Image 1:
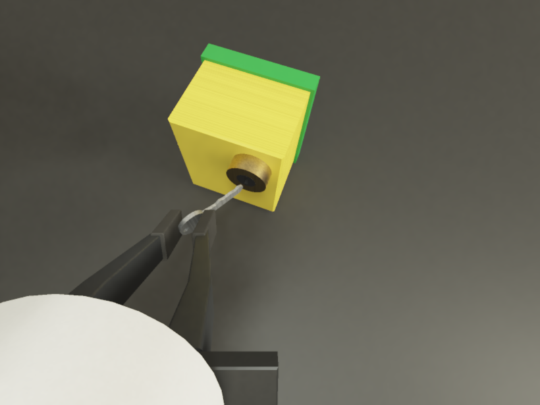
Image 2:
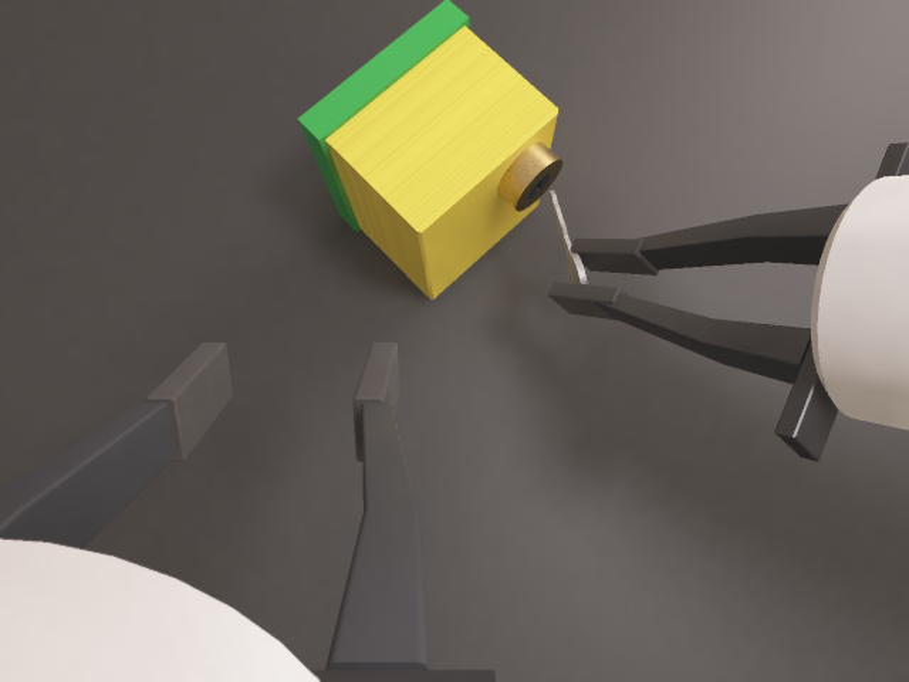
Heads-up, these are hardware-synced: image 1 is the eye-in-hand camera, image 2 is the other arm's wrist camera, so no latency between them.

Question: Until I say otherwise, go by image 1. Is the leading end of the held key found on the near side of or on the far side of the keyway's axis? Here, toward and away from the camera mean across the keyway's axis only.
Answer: Near side
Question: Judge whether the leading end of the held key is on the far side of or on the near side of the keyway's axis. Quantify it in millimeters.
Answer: Near side, 5 mm
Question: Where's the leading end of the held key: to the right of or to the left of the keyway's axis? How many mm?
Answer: Left, 1 mm
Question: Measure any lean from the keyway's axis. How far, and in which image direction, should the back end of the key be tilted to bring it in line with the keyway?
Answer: 28° to the right
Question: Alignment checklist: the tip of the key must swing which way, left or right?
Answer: left
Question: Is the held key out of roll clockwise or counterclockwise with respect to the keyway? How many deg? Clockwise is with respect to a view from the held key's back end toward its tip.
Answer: Can't tell exactly from this view: somewhere between 12° clockwise and 17° counterclockwise. I'd look again from closer, or from another side.
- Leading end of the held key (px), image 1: (241, 186)
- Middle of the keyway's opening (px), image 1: (245, 180)
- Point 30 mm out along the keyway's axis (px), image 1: (229, 217)
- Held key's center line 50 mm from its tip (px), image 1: (180, 231)
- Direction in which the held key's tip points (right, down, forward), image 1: [0.76, -0.59, 0.27]
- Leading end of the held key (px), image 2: (551, 191)
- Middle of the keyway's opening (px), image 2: (539, 186)
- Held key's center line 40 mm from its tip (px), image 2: (577, 273)
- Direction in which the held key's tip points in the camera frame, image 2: [-0.24, -0.94, 0.24]
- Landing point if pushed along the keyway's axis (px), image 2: (540, 181)
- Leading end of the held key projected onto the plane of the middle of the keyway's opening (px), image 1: (245, 177)
